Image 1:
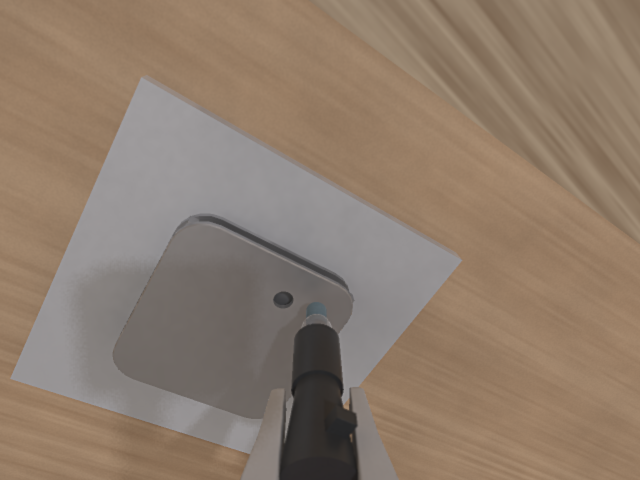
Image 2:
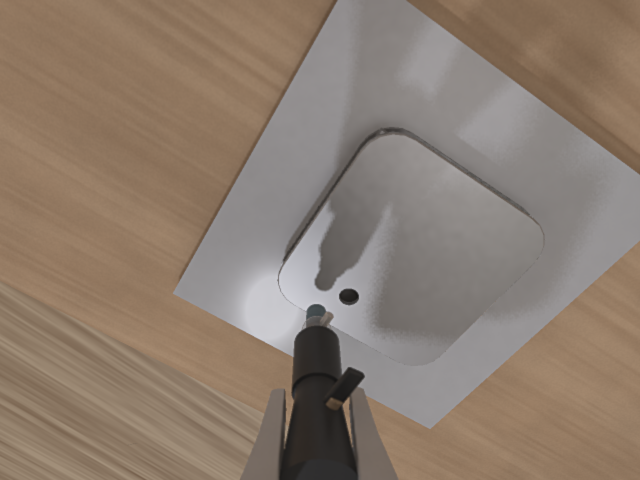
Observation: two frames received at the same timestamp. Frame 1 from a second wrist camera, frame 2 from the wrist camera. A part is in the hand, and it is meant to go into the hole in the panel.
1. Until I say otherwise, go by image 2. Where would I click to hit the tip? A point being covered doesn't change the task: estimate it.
[316, 311]
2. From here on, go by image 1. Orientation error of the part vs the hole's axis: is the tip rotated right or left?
right
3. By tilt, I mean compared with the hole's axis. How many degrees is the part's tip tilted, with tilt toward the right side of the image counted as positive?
5.0°
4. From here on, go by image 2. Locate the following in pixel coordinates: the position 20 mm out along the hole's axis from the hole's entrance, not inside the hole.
[348, 334]
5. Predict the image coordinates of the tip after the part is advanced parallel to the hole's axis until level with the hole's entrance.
[318, 297]
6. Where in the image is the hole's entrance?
[348, 296]
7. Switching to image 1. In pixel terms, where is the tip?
[316, 309]
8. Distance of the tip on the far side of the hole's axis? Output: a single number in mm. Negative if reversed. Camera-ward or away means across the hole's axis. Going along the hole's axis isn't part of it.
0
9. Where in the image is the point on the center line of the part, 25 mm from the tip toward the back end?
[317, 364]
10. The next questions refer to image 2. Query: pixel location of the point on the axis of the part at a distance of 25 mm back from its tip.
[317, 366]
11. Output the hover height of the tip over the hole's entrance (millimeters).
8
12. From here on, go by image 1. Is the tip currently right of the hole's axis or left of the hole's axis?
right
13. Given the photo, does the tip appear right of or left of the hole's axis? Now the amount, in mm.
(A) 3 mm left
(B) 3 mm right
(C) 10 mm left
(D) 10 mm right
D
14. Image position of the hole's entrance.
[283, 300]
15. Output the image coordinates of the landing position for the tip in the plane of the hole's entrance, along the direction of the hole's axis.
[314, 296]
